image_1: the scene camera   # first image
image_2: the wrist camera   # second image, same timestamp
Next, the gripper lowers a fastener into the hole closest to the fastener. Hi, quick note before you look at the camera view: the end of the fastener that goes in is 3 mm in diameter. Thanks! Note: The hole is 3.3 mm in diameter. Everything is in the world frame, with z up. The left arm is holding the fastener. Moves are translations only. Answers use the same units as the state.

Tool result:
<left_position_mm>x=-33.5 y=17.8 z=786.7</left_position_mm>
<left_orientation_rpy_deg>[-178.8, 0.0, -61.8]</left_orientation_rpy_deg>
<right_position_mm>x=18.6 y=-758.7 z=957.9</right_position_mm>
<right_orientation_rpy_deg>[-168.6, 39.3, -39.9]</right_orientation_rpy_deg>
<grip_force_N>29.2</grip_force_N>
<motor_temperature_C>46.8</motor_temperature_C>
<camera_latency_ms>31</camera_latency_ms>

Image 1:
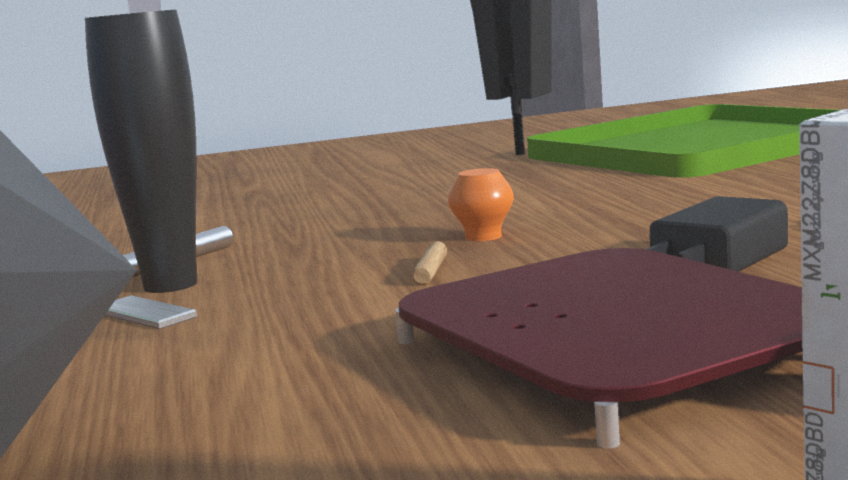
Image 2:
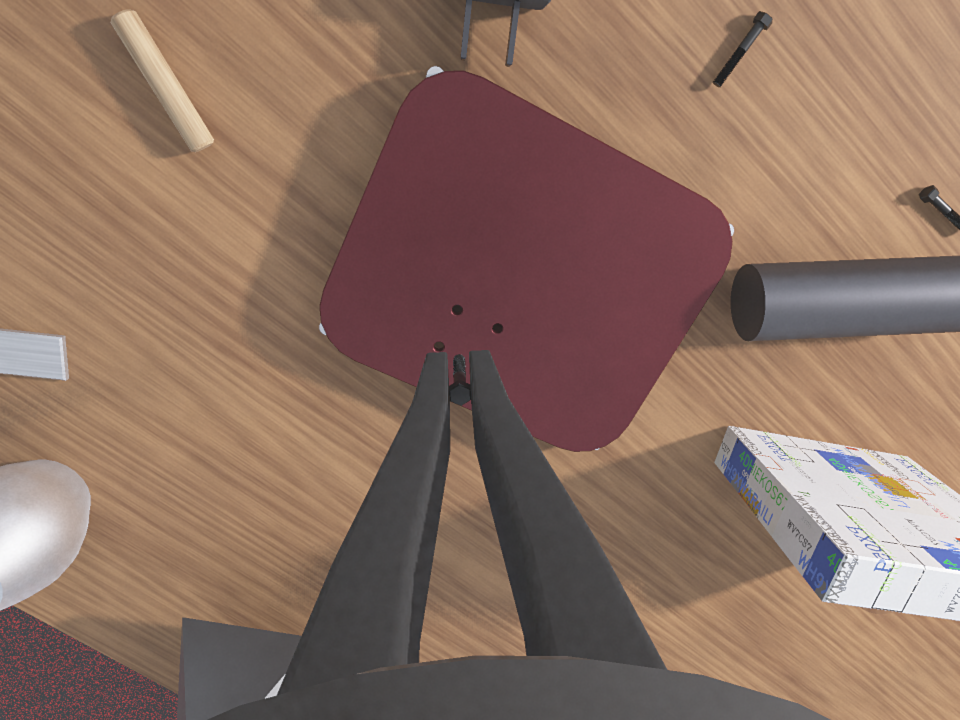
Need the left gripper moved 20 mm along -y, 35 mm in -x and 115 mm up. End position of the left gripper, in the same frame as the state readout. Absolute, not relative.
x=-68.5 y=-2.2 z=901.7
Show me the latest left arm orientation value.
[-178.8, 0.0, -61.8]
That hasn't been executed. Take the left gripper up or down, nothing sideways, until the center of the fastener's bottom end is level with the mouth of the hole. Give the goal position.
x=-33.5 y=17.8 z=744.1
